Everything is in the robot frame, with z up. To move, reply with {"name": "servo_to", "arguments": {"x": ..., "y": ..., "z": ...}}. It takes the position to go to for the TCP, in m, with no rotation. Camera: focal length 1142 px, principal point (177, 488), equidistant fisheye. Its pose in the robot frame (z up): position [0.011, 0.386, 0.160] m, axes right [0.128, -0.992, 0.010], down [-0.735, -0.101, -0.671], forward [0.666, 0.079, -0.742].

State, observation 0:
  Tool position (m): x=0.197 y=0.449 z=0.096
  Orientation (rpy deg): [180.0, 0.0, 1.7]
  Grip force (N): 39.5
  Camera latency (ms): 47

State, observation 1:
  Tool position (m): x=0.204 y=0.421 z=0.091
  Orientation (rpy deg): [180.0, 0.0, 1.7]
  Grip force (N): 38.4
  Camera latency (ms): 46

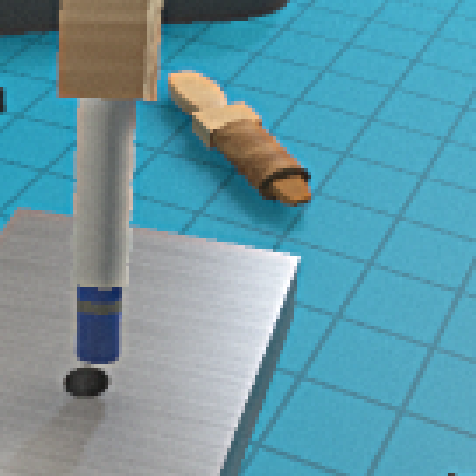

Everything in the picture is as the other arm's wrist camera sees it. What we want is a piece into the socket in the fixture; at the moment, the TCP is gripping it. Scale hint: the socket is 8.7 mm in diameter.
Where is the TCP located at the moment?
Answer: x=0.204 y=0.421 z=0.091
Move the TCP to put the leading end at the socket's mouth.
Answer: {"name": "servo_to", "arguments": {"x": 0.204, "y": 0.423, "z": 0.085}}
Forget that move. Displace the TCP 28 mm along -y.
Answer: {"name": "servo_to", "arguments": {"x": 0.204, "y": 0.393, "z": 0.091}}
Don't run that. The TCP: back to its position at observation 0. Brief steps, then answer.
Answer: Now at x=0.204 y=0.421 z=0.091
Move by x=-0.007 y=0.028 z=0.005
x: 0.204 - 0.007 = 0.197
y: 0.421 + 0.028 = 0.449
z: 0.091 + 0.005 = 0.096
So: {"name": "servo_to", "arguments": {"x": 0.197, "y": 0.449, "z": 0.096}}
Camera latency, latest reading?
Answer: 46 ms
